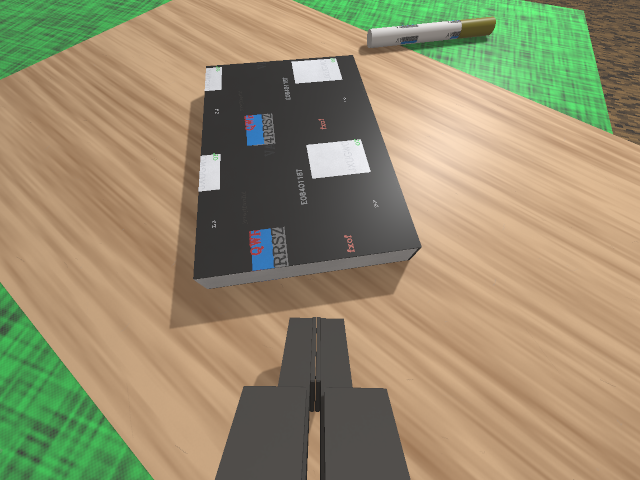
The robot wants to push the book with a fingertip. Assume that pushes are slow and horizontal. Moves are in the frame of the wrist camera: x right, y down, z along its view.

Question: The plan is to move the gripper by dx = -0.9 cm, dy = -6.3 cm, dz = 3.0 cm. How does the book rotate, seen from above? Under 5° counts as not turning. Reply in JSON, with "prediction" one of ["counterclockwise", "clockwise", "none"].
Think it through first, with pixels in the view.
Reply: The push goes from [316, 330] to [303, 216].
In the view, it goes mostly up.
The center of mass is at [294, 149]. Projected to the push's height, it's at [293, 144].
The push's line passes through the center of mass.
Pushing up, through the center of mass, slides it with almost no turn.
Answer: {"prediction": "none"}

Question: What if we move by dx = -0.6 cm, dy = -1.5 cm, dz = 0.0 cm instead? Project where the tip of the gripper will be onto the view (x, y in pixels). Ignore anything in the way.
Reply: [305, 301]
